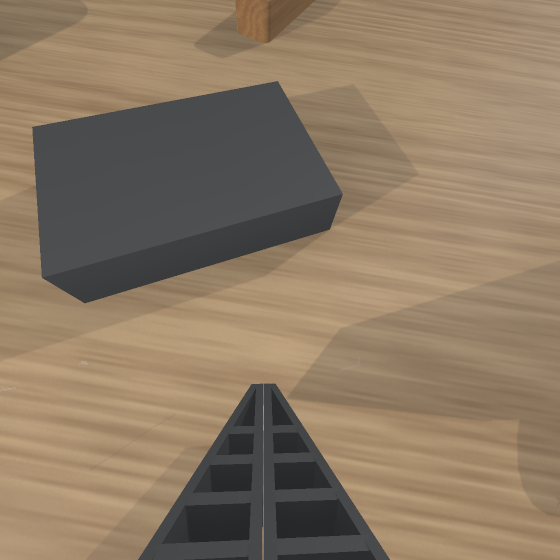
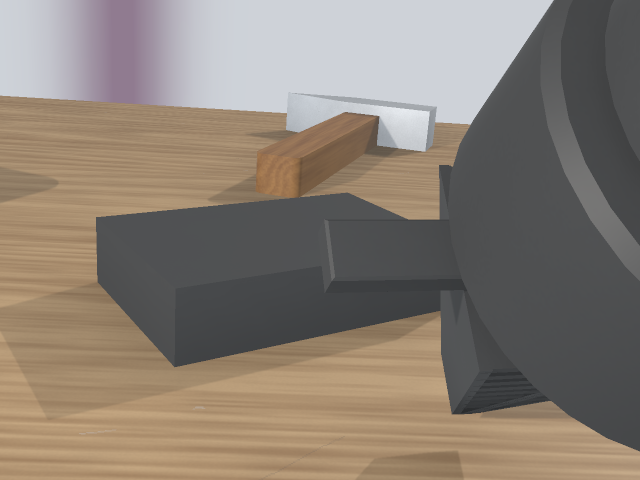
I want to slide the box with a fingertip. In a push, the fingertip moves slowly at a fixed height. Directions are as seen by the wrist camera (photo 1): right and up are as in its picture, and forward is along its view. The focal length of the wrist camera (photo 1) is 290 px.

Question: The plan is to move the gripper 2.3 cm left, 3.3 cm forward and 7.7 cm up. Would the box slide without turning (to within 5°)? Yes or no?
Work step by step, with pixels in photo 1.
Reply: The push goes from (263, 403) to (217, 203).
In photo 1, it goes mostly up.
The center of mass is at (190, 181).
The push's line passes right of the center of mass.
Pushing up, right of the center of mass, turns it counterclockwise.
Answer: No

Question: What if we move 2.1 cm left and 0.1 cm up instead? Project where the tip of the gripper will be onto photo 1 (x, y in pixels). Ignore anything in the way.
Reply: (201, 401)

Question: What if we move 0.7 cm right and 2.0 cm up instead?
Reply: (283, 344)
